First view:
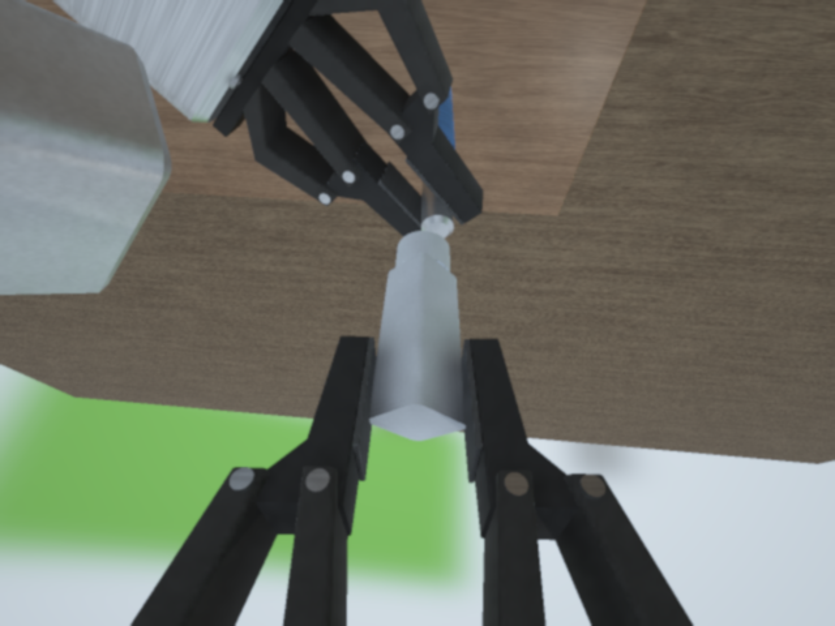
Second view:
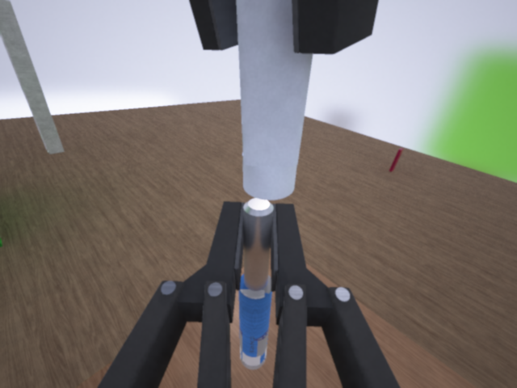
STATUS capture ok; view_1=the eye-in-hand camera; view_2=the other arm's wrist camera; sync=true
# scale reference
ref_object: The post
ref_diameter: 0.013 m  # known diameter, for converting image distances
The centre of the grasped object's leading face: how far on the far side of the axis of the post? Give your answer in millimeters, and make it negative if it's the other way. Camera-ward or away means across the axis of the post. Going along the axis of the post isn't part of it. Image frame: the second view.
-4.1
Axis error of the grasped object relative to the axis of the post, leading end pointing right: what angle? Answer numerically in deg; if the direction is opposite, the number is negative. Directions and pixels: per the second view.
+1
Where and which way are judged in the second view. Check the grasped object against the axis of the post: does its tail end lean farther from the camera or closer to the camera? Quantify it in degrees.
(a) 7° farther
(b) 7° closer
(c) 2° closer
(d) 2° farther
c
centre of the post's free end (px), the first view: (437, 231)
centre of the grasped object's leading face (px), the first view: (423, 250)
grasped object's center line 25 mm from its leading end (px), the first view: (421, 302)
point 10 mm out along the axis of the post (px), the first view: (437, 249)
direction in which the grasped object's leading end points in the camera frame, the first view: [0.04, -0.80, 0.60]
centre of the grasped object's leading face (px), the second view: (268, 186)
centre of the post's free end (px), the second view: (258, 203)
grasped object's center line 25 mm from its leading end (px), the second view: (271, 121)
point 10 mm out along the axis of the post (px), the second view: (259, 183)
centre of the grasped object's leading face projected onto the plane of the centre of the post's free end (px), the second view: (267, 209)
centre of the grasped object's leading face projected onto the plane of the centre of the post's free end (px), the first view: (423, 229)
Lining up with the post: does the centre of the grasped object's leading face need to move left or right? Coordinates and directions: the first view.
right
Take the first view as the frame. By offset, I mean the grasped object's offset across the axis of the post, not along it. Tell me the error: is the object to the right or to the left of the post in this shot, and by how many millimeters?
To the left, 5.5 millimeters
